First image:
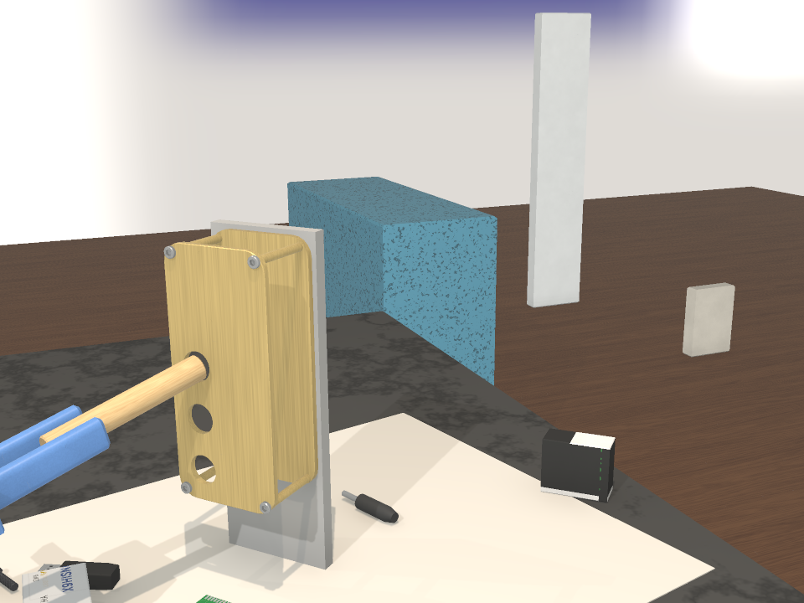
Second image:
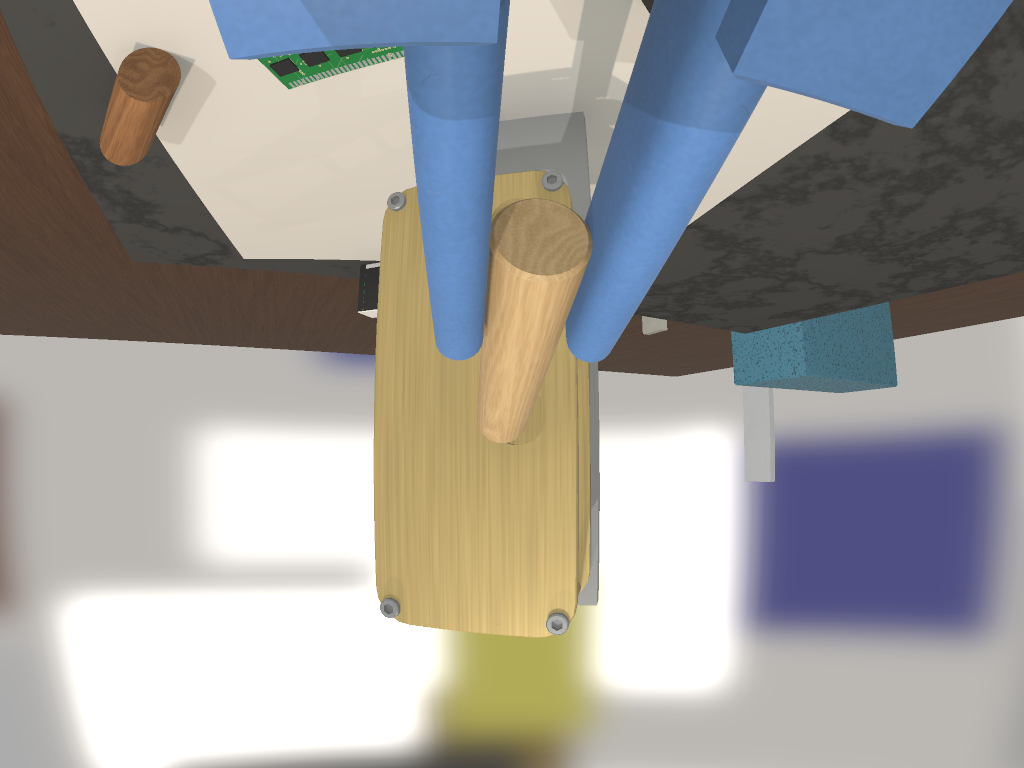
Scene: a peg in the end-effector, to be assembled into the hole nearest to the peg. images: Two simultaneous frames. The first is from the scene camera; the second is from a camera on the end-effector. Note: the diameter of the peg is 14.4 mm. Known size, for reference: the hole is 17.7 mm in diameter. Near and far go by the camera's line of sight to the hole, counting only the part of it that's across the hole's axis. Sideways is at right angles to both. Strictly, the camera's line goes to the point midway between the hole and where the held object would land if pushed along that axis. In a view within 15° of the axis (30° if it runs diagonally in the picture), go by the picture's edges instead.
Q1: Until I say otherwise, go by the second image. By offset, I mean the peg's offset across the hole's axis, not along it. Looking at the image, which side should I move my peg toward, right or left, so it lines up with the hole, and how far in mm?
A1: Right, 4.0 mm

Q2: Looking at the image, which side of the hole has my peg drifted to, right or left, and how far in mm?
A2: Left, 4.0 mm

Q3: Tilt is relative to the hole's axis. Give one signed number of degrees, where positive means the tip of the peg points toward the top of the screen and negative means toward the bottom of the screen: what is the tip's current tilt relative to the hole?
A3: -13

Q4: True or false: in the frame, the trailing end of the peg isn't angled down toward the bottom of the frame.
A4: True

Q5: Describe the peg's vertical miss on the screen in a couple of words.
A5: Too far down

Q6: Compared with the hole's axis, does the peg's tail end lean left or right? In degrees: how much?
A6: Right, 18 deg

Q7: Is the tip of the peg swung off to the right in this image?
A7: No.

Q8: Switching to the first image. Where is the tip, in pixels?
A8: (199, 366)

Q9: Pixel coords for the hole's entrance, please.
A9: (196, 366)

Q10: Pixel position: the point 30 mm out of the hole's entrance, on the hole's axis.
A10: (159, 383)

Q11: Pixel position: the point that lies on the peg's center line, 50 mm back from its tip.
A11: (119, 410)

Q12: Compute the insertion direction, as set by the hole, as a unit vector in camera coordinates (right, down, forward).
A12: [0.46, -0.23, 0.86]

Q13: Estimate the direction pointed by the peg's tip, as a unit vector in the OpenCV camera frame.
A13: [0.69, -0.40, 0.60]

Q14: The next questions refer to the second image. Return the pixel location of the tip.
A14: (501, 419)

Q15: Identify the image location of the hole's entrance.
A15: (517, 415)

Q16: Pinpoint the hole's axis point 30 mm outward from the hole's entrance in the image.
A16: (489, 409)

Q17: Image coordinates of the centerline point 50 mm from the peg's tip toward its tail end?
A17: (516, 352)

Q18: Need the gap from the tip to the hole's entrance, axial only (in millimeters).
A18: 2.6 mm

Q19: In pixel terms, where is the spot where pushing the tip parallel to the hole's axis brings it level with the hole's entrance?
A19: (503, 420)

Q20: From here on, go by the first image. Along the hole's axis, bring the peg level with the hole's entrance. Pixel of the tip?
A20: (202, 365)
